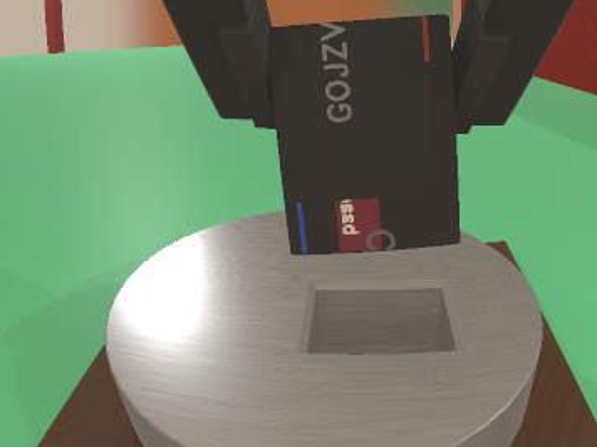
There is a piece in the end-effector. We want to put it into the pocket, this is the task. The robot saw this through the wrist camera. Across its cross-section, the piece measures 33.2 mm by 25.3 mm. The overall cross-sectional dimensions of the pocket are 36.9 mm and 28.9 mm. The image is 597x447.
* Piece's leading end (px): (374, 228)
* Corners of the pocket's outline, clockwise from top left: (316, 284), (442, 282), (457, 345), (305, 348)
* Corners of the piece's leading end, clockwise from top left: (308, 213), (440, 204), (456, 244), (294, 255)
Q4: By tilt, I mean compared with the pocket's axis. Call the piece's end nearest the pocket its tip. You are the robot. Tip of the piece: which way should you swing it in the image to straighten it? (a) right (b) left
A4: b
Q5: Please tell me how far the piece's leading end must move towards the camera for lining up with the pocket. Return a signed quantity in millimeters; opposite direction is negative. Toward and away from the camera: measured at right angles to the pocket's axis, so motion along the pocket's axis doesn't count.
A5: -11
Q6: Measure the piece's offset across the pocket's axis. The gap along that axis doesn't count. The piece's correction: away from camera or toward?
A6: Away from the camera.
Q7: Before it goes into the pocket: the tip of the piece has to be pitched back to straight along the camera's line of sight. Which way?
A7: Away from the lens
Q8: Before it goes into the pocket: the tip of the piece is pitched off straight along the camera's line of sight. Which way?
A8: Toward the lens
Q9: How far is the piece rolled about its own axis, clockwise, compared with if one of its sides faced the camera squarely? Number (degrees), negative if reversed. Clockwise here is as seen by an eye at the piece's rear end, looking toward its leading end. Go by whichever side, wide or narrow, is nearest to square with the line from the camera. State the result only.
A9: +1
